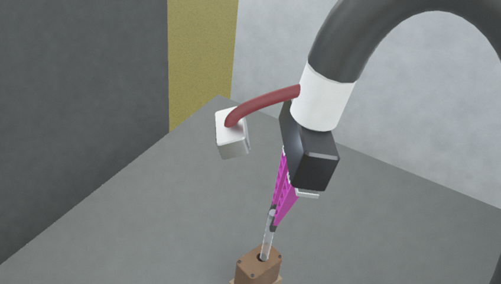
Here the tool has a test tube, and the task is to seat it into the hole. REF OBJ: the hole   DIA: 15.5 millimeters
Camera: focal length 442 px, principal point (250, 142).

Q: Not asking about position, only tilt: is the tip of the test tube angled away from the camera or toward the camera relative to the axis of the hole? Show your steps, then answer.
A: If it were straight, the test tube would be seen about 38° from end-on
It's seen about 33° from end-on
Its tail end leans 38 - 33 = 5° toward the camera, so its tip points away from the camera
Answer: Away
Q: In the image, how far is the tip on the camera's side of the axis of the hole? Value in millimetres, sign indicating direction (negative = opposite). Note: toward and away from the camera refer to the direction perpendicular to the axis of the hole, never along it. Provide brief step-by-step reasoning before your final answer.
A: Tip at (263, 257), hole at (261, 257)
Gap along the axis ≈ 1.0 mm
Pushed straight in, it lands at (263, 258)
Its miss has a component of 0.6 px toward the camera
Scale that way ≈ 0.56 px/mm
Offset = 0.6 / 0.56 = 1.1 mm
Answer: 1.1
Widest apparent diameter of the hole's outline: 11 px
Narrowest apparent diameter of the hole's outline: 9 px
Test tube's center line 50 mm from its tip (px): (268, 238)
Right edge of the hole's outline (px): (266, 258)
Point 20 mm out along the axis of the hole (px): (263, 248)
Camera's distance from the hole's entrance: 67.3 cm
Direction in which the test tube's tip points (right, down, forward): [-0.10, 0.72, 0.68]
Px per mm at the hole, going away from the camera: 0.6
